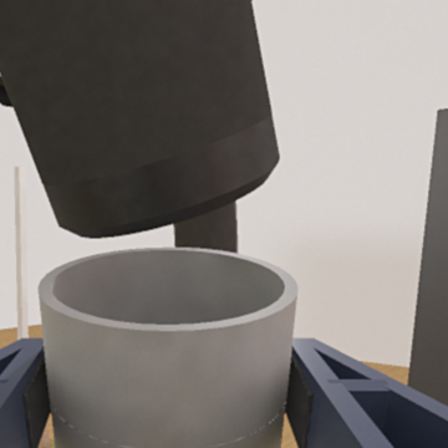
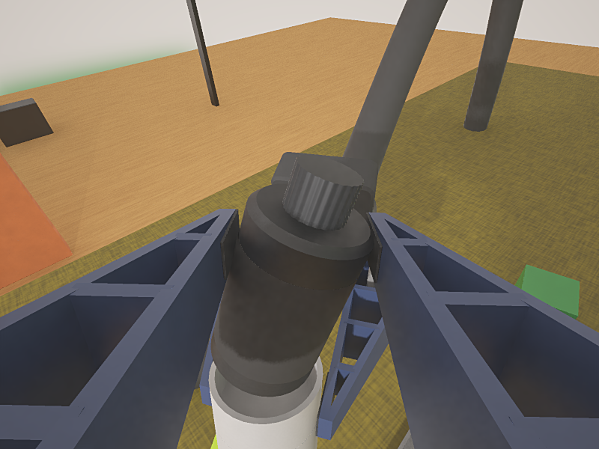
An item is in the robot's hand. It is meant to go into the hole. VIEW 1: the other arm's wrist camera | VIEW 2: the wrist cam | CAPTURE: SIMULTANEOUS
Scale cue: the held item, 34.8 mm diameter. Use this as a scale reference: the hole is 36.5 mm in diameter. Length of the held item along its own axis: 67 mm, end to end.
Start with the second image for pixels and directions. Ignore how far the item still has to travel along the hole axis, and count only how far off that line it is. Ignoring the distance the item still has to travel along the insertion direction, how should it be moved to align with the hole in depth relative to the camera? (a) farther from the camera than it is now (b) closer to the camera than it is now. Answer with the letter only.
a
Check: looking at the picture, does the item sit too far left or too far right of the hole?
Too far left
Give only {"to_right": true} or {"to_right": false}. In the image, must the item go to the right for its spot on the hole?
{"to_right": true}
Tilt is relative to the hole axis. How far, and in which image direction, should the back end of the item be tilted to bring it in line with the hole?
15° to the left
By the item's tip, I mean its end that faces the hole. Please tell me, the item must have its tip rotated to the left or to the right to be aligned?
To the right.
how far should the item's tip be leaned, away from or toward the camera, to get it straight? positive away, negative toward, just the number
-5°
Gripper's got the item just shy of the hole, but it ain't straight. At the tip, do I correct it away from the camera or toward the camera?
Toward
